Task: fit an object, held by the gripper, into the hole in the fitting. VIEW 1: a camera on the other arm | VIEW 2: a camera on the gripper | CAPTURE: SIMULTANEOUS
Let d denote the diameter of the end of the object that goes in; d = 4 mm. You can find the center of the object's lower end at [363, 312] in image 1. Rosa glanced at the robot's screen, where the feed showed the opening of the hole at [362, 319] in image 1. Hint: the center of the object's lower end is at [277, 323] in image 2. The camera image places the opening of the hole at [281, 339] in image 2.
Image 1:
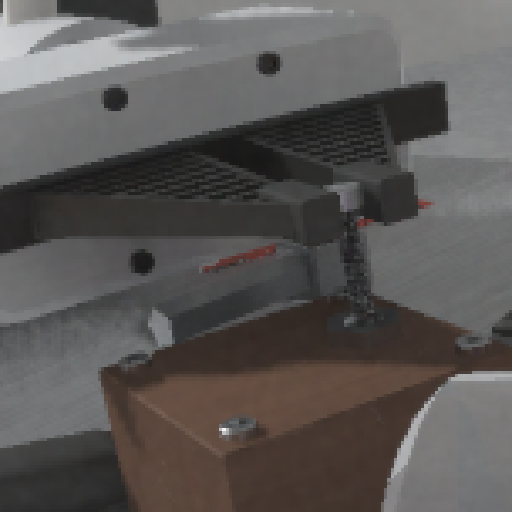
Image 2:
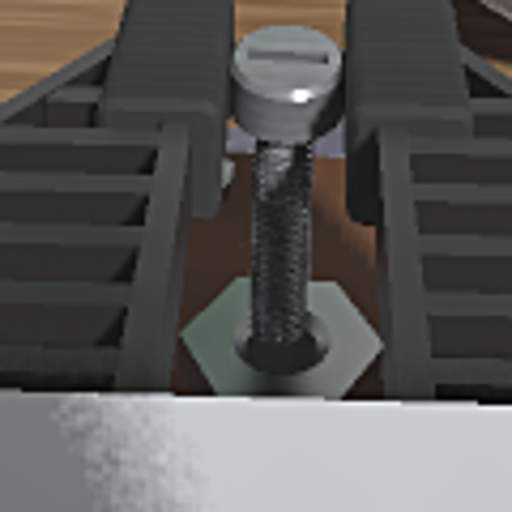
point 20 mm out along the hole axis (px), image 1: [346, 206]
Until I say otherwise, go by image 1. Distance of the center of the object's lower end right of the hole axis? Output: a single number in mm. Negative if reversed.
0.4
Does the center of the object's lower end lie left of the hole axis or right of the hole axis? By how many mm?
0.4 mm right
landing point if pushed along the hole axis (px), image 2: [277, 338]
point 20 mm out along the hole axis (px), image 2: [289, 83]
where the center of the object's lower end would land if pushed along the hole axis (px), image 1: [364, 319]
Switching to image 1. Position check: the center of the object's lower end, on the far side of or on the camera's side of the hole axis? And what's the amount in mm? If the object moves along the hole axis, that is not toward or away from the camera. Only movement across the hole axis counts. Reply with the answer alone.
0.1 mm to the far side
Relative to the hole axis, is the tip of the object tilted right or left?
right
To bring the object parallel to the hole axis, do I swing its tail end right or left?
right
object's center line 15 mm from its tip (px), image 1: [346, 227]
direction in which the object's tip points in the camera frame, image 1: [0.18, 0.93, 0.31]
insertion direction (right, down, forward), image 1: [0.12, 0.92, 0.38]
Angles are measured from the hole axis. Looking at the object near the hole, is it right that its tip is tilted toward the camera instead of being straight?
Yes
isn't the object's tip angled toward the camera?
yes
